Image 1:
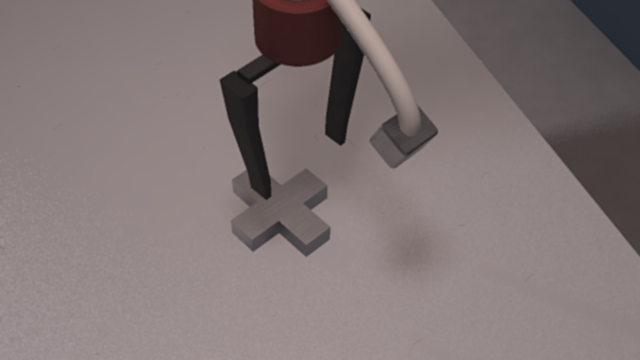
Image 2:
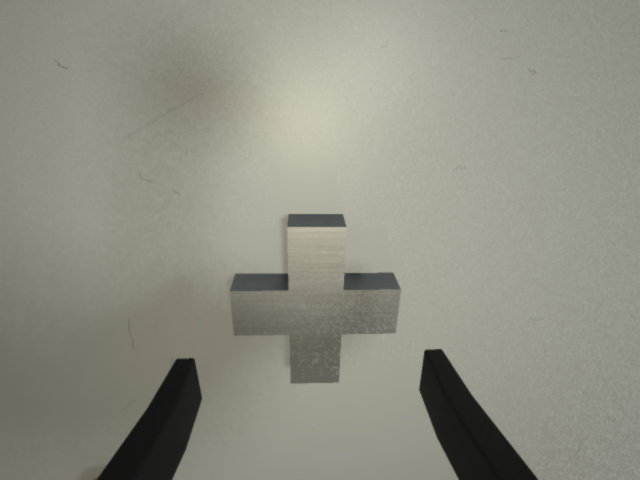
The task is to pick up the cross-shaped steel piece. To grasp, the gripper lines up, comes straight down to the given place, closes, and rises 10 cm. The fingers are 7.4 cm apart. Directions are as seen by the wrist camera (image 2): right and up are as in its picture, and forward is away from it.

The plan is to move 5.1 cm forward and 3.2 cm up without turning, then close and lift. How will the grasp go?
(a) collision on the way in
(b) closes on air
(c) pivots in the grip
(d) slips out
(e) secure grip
b
